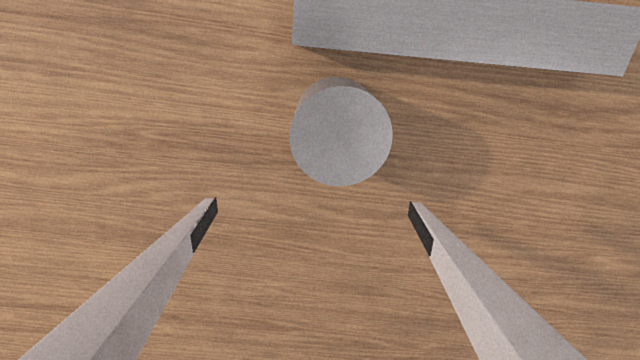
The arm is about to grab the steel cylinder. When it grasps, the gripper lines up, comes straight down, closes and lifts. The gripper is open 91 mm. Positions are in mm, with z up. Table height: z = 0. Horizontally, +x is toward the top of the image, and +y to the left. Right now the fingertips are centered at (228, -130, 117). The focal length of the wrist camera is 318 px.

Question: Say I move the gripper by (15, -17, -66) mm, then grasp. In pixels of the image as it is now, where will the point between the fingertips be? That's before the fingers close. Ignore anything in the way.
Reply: (340, 137)

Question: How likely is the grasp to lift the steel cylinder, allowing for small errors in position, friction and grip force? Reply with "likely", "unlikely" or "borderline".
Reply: likely

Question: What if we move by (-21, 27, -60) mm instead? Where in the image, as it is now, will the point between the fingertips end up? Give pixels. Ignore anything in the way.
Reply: (274, 191)

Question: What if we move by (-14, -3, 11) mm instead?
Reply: (319, 244)

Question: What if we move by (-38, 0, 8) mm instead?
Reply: (313, 282)

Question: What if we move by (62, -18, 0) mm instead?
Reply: (356, 69)

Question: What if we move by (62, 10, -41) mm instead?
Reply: (293, 62)

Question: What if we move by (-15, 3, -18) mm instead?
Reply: (308, 215)

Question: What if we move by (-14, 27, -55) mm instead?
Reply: (272, 186)

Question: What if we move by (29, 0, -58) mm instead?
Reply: (314, 118)
